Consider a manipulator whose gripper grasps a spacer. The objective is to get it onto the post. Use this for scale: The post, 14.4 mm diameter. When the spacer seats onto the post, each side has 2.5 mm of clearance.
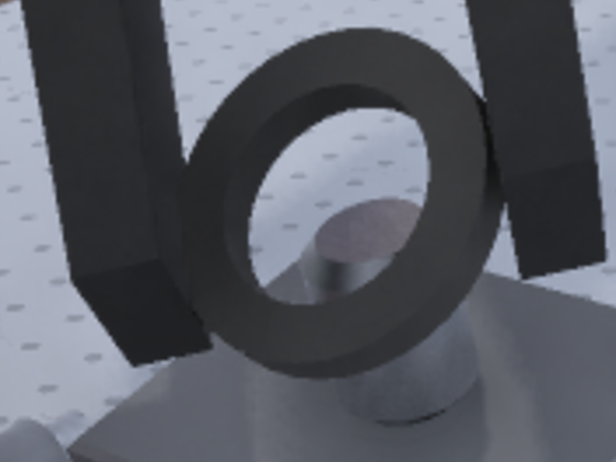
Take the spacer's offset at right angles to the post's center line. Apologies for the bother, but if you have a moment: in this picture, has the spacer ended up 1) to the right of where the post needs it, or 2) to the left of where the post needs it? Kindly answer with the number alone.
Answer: 2
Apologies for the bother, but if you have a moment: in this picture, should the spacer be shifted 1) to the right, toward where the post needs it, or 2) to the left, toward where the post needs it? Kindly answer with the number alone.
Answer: 1
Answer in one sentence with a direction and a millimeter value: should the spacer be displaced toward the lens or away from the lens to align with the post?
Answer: It should be displaced 11.0 mm away from the lens.
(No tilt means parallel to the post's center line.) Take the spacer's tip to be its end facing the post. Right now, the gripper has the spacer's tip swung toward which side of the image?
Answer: Right
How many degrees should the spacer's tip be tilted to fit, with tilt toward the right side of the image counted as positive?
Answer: -20°
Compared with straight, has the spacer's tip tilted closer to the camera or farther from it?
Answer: Farther from the camera.
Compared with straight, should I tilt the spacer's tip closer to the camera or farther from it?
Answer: Closer to the camera.
